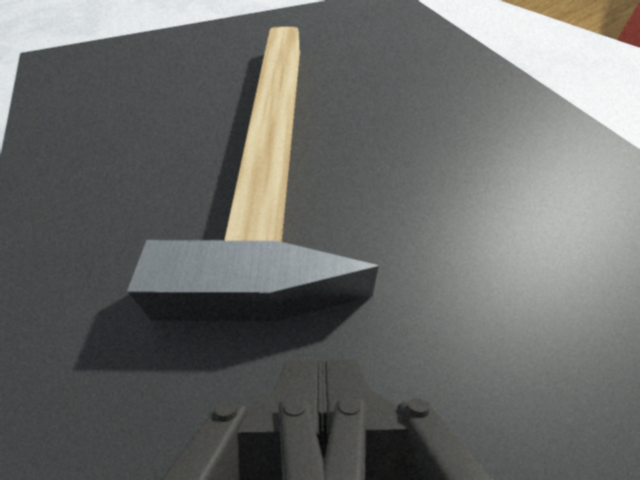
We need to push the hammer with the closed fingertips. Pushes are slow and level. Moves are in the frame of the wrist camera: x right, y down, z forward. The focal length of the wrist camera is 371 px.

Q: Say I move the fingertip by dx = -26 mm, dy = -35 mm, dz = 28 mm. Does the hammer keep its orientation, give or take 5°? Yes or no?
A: Yes

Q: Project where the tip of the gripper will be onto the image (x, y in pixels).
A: (251, 260)

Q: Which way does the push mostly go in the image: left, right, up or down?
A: up

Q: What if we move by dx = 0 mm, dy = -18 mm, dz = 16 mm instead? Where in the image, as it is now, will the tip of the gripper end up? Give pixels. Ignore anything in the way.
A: (321, 314)
